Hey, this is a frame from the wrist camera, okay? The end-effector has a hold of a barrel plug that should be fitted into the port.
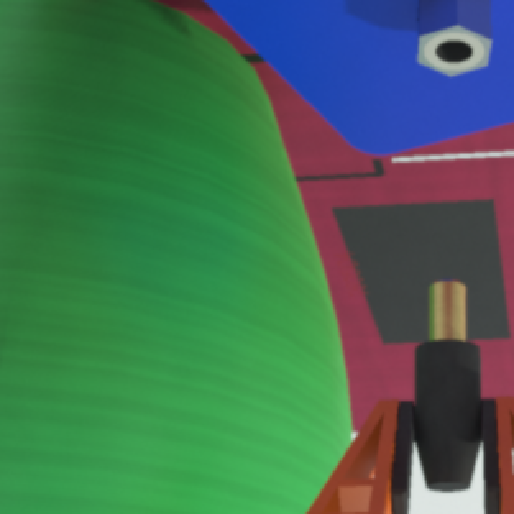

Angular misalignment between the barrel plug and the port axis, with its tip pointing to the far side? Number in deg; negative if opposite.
-3.3

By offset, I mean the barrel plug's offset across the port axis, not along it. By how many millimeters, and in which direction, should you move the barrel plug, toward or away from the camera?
5.8 mm toward the camera

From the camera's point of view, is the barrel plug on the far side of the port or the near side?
The far side
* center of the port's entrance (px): (454,51)
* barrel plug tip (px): (447,283)
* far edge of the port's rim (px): (454,63)
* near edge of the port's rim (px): (454,39)
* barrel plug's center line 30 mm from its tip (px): (448,472)
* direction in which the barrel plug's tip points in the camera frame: [-0.02, -0.95, 0.32]
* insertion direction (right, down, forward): [-0.02, -0.93, 0.37]
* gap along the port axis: 39.0 mm
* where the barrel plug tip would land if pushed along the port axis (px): (445,73)
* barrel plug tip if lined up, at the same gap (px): (457,266)
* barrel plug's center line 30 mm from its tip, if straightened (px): (449,469)
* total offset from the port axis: 6.0 mm
